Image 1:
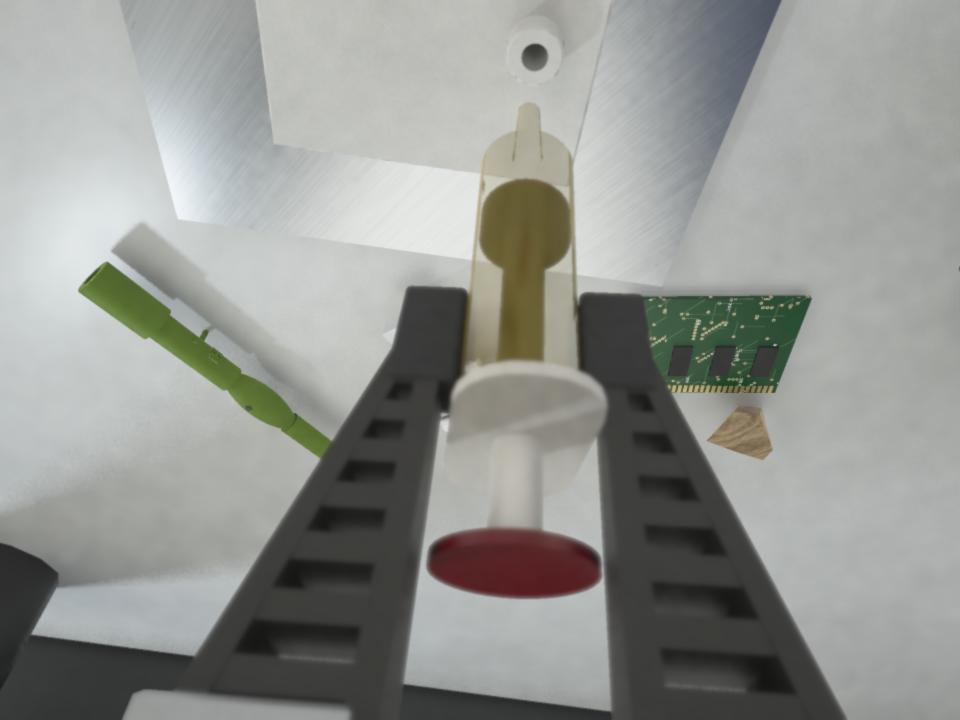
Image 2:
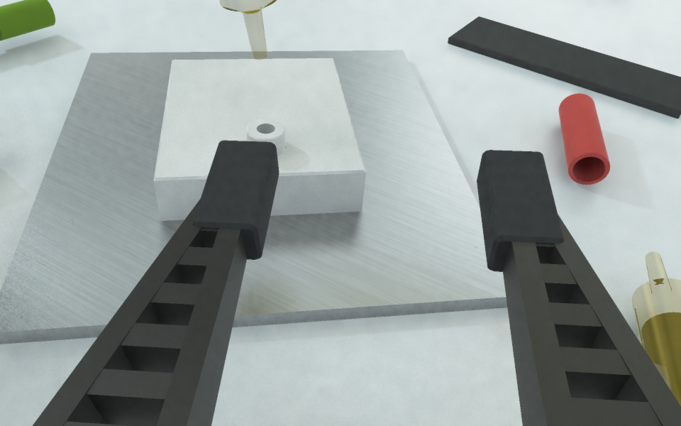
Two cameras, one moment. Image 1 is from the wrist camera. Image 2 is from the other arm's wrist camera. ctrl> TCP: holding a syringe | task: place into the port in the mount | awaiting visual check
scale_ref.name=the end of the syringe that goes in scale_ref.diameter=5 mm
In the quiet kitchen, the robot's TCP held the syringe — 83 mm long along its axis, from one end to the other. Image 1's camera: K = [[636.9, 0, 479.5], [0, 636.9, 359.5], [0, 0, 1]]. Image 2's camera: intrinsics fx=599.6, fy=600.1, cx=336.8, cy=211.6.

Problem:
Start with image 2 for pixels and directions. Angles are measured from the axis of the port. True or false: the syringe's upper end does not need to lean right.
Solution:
false
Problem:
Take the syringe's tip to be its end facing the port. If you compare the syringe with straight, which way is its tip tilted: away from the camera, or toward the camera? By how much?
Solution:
Away from the camera, 2 degrees
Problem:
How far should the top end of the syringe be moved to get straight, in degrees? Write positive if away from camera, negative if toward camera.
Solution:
+2°
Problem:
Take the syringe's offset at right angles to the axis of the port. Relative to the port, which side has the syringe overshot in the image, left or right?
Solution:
Left
